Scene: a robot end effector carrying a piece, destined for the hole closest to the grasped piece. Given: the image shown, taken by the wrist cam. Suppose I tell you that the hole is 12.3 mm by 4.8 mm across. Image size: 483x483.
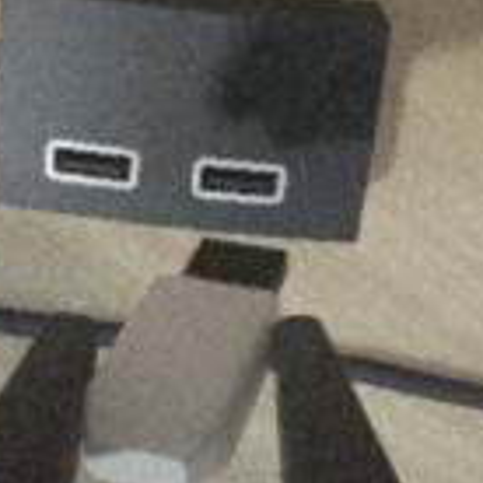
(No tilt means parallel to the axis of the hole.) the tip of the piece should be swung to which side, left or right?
left
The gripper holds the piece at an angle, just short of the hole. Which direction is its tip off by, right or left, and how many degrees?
Right, 18 degrees
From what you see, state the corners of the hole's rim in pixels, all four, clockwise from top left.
(200, 163), (280, 171), (276, 198), (197, 190)
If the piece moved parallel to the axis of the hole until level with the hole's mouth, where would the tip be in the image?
(242, 183)
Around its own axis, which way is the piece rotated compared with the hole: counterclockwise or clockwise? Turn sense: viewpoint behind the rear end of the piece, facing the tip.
Counterclockwise
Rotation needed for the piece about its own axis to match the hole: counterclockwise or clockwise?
Clockwise
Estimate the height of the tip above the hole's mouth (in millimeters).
23.8
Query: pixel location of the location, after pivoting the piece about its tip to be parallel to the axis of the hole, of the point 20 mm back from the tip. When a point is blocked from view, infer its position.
(247, 331)
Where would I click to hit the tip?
(245, 254)
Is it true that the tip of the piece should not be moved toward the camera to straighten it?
Yes
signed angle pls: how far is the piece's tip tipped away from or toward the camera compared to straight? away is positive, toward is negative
-10°
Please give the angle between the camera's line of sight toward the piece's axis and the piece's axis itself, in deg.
42
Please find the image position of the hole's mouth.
(238, 181)
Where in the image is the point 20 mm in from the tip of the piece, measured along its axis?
(197, 349)
